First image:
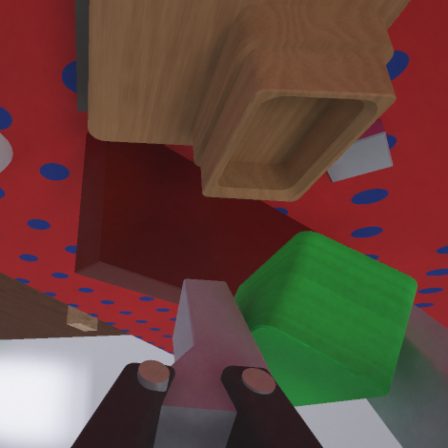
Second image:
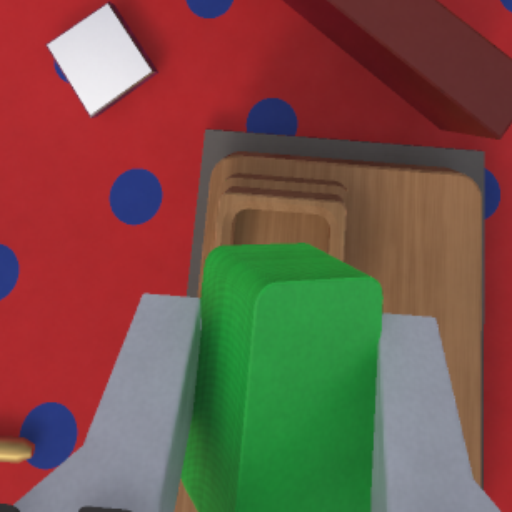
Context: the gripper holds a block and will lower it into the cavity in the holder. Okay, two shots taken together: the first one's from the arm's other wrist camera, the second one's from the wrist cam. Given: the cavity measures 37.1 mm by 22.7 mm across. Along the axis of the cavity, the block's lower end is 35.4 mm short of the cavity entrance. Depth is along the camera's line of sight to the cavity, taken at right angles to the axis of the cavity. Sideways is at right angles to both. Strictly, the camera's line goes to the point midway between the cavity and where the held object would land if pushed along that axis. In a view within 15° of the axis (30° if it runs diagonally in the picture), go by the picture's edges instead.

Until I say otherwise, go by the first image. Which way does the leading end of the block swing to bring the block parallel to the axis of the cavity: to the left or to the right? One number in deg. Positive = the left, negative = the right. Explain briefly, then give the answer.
Leading end at (310, 286)
20 mm back along its center line: (280, 363)
If it were straight, that would be at (326, 379)
The difference has a component of 43.0 px to the left
At about 5.56 px/mm, that's 43.0 / 5.56 = 7.7 mm
Its tail end leans asin(7.7 / 20) = 23° that way, so its leading end points to the right
=> 23
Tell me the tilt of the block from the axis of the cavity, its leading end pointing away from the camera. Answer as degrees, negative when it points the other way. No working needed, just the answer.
16
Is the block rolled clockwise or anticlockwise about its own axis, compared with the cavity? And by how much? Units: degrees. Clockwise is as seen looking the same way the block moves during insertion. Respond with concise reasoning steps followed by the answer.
Across its leading end, its midline runs from (264, 262) to (360, 311)
Matched to the cavity, that would run from (264, 262) to (360, 311)
So it's rolled about 0°
=> 0°
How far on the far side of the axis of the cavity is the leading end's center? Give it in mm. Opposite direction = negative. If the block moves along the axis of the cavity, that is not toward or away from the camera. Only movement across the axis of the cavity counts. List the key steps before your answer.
The first image: leading end at (310, 286), cavity at (280, 156)
The second image: leading end at (253, 358), cavity at (274, 302)
Let g be the gap along the axis, d the offset away from the first image's camera, and s the offset to the right in the first image
s ≈ 1.9 mm
In the first image it looks 29.9 mm out along the axis: 0.82 g + 0.57 d - 0.01 s = 29.9
In the second image it looks 8.7 mm out along the axis: 0.24 g - 0.81 d + 0.54 s = 8.7
Solving: g = 35.7 mm, d = 1.1 mm
=> 1.1
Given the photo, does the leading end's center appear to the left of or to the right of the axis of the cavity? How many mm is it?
right, 1.9 mm
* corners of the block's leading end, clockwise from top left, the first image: (235, 288), (305, 225), (427, 282), (314, 331)
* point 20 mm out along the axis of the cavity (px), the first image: (291, 224)
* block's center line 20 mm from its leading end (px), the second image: (307, 411)
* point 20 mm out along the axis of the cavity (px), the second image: (270, 331)
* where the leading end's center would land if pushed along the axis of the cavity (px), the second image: (264, 301)
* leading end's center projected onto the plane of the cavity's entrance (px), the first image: (289, 157)
